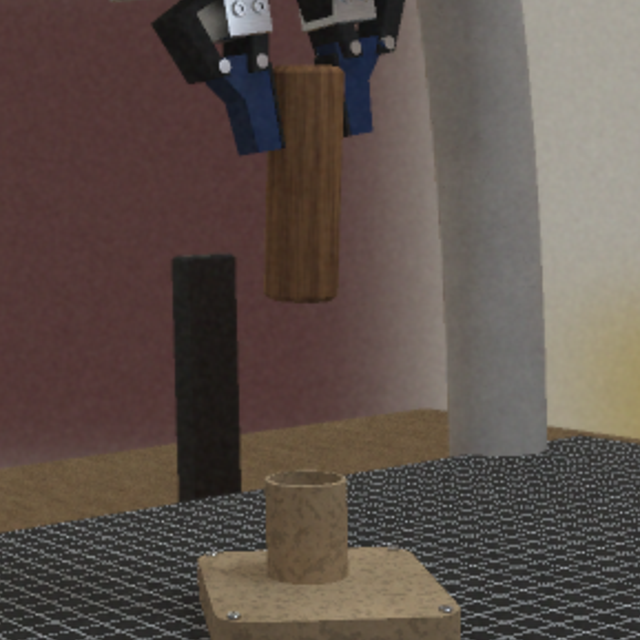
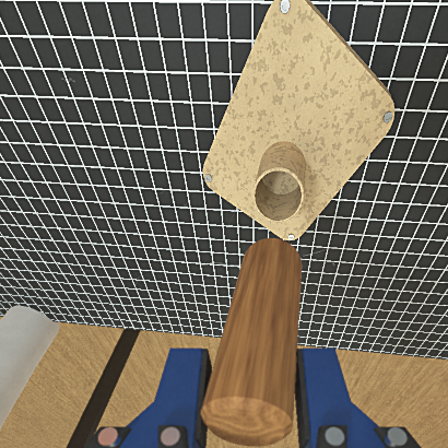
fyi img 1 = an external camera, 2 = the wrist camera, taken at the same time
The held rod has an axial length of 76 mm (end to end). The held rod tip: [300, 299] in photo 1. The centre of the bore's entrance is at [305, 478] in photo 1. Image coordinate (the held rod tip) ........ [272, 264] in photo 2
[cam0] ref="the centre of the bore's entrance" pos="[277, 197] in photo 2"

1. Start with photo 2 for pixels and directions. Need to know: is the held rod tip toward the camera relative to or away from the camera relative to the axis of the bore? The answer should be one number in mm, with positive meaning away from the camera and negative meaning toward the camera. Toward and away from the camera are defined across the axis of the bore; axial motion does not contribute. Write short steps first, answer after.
Photo 2: leading end at [272, 264], bore at [277, 197]
Photo 1: leading end at [300, 299], bore at [305, 478]
Let g be the gap along the axis, d the offset away from photo 2's camera, and s the offset to the right in photo 2
s ≈ 2.3 mm
In photo 2 it looks 23.6 mm out along the axis: 0.43 g + 0.9 d - 0.01 s = 23.6
In photo 1 it looks 58.9 mm out along the axis: 0.98 g + 0.16 d - 0.11 s = 58.9
Solving: g = 60.8 mm, d = -2.8 mm
Answer: -2.8

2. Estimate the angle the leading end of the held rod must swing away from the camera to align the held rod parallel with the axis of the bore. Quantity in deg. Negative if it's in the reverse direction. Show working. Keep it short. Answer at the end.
Leading end at [272, 264]
50 mm back along its center line: [257, 354]
If it were straight, that would be at [257, 361]
The difference has a component of 6.7 px toward the camera
At about 1.88 px/mm, that's 6.7 / 1.88 = 3.6 mm
Its rear end leans asin(3.6 / 50) = 4° that way, so its leading end points away from the camera
Answer: -4
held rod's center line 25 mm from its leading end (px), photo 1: [302, 223]
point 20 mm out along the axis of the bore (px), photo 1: [304, 419]
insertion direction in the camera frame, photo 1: [0.03, 1.00, 0.06]
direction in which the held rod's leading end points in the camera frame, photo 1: [-0.01, 0.99, 0.12]
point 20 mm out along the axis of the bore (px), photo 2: [274, 217]
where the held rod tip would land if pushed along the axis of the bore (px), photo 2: [283, 192]
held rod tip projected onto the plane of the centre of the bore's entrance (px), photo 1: [304, 480]
